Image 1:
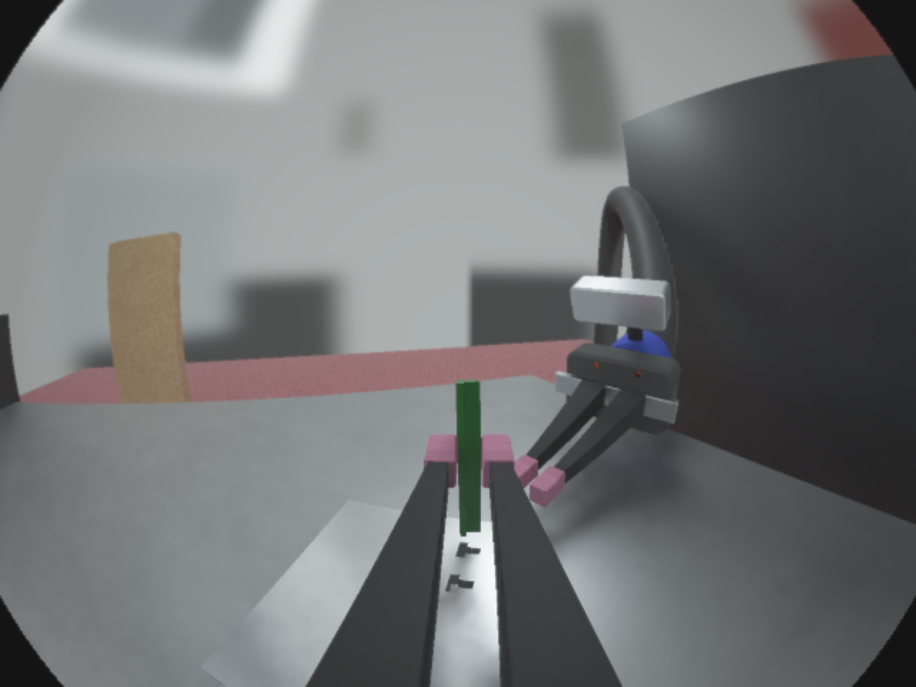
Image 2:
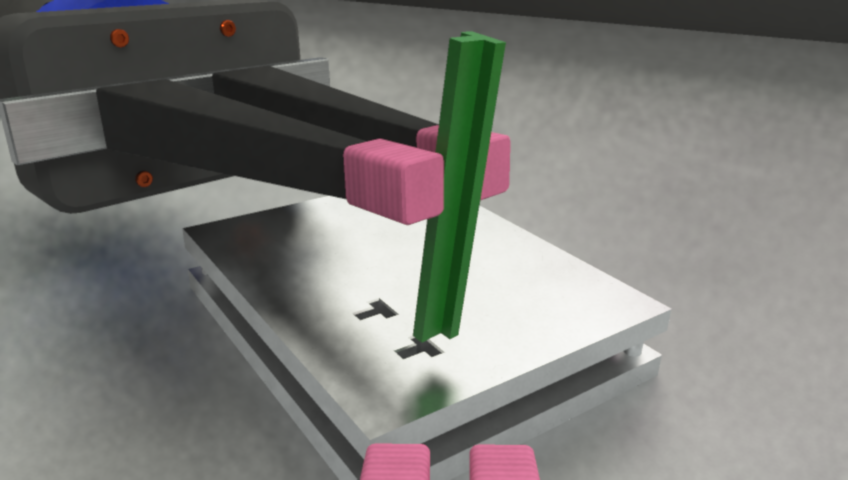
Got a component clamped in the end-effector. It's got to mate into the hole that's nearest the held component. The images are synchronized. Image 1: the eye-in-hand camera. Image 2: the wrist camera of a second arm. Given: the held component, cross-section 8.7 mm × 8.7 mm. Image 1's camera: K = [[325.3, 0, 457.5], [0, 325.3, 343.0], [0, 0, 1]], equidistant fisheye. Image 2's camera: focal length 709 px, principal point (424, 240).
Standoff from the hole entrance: 7.2 mm
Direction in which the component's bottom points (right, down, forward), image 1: [0.03, 1.00, 0.07]
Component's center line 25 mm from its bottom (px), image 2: (445, 234)
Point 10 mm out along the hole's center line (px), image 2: (416, 311)
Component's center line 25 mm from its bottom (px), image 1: (469, 480)
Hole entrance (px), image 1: (469, 550)
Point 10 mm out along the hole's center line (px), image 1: (469, 533)
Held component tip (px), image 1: (470, 530)

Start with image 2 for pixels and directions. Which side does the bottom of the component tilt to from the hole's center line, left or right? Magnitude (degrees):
4.8° left

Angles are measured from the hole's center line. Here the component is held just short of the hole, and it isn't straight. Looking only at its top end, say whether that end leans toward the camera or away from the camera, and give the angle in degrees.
Toward the camera, 2.0°

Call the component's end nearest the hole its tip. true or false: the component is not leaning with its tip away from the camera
false

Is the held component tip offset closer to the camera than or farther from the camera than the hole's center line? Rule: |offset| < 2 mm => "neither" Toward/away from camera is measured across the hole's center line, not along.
Closer

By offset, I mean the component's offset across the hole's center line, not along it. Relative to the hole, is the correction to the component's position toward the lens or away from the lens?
Away from the lens
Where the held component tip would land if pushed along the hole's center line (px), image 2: (430, 359)

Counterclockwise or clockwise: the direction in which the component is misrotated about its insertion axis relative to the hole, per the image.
counterclockwise

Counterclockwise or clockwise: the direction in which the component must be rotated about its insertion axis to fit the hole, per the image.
clockwise
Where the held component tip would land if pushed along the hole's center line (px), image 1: (470, 542)
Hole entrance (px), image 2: (415, 348)
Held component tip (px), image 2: (431, 332)
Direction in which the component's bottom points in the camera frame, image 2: [-0.11, 0.88, 0.47]

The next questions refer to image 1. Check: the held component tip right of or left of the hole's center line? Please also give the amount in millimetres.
0.3 mm right

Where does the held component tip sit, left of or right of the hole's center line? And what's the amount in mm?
0.3 mm right
